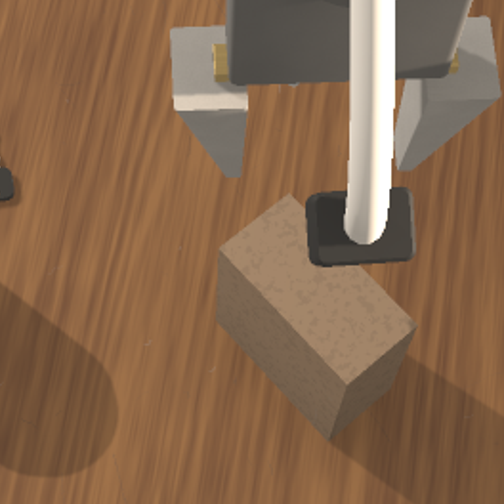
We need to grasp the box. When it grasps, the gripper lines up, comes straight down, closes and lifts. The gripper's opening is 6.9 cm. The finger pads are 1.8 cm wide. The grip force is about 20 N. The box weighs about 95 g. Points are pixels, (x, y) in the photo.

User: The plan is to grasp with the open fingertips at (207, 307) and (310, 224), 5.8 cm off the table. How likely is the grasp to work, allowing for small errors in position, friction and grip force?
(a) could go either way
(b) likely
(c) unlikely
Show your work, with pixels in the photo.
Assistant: Way in: clear.
The fingers overlap it by 3.6 cm from their tips.
Width at the pads: 4.4 cm
Once gripped, the pads press on it head-on.
Weight: about 95 g
Center of mass: (309, 322), 4.0 cm horizontally from the middle of where it's gripped
The pads can hold that.
Answer: b
